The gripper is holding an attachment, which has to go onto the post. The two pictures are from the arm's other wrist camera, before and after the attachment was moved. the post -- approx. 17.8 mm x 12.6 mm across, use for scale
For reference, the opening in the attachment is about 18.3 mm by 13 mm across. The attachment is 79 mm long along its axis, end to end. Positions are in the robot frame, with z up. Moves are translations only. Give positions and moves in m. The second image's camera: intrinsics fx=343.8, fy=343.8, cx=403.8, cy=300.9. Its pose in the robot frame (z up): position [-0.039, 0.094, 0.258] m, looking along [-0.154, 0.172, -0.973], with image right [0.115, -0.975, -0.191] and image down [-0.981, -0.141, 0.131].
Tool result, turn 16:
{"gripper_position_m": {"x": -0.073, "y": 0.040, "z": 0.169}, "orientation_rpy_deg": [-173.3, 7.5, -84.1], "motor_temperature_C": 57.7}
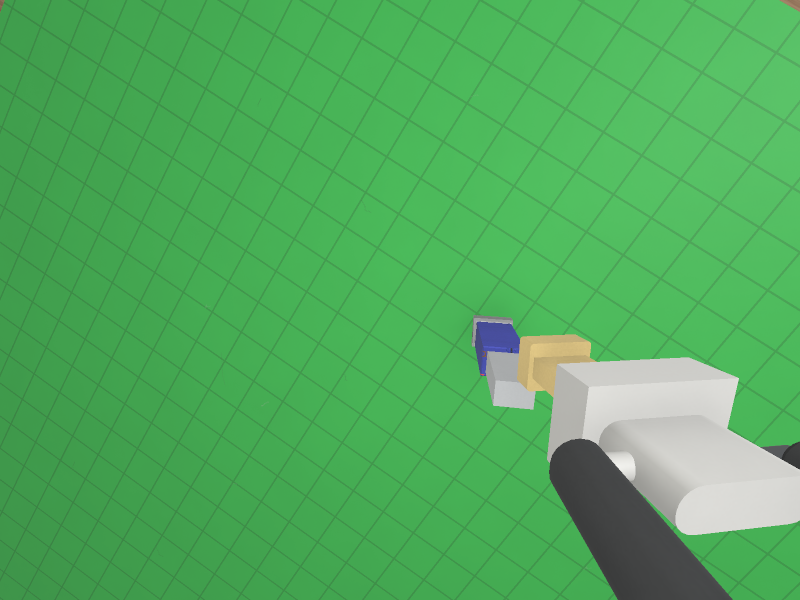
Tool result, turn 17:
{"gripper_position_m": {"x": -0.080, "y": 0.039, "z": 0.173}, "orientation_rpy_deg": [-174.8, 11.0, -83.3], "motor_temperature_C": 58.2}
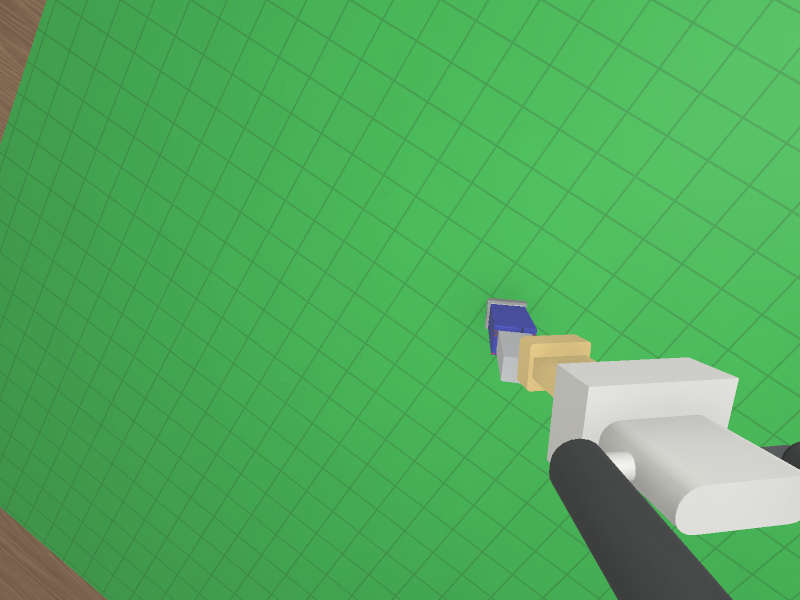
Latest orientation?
[-174.8, 11.0, -83.3]

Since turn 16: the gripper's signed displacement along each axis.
{"x": -0.007, "y": -0.001, "z": 0.004}

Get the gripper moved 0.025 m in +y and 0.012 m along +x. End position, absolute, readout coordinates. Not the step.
{"x": -0.068, "y": 0.064, "z": 0.173}
